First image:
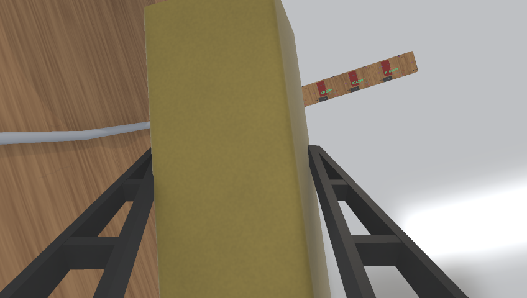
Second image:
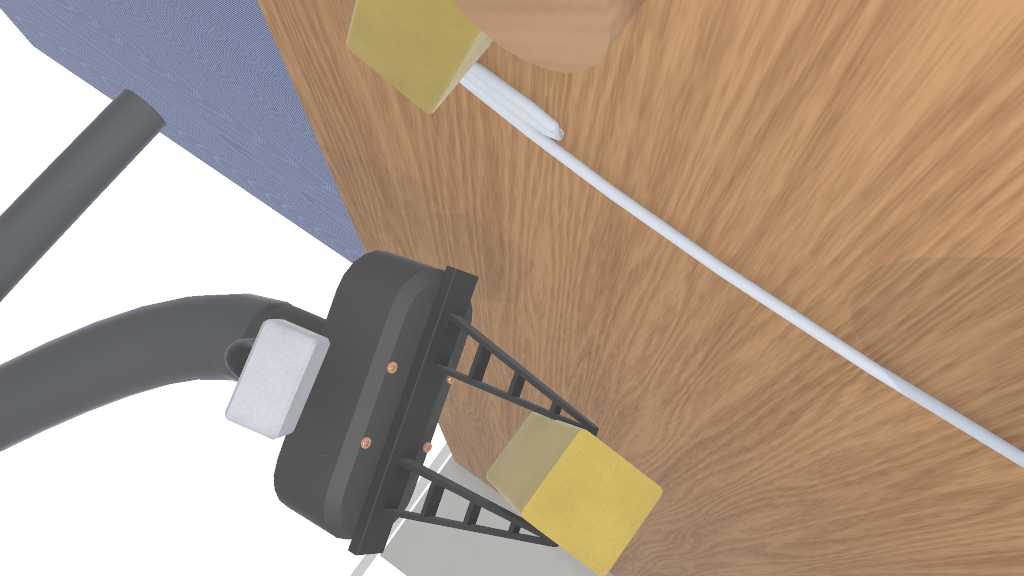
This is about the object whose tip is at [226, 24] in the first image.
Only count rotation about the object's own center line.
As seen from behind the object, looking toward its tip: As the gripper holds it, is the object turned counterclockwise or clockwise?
Counterclockwise
